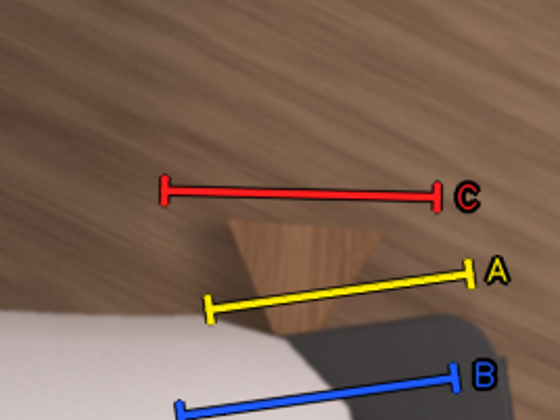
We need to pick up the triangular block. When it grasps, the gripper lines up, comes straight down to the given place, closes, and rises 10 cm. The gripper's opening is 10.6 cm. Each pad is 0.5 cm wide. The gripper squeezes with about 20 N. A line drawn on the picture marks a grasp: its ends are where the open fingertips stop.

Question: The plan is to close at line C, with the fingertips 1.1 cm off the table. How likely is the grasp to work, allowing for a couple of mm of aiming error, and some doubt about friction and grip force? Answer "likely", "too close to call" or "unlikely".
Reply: unlikely
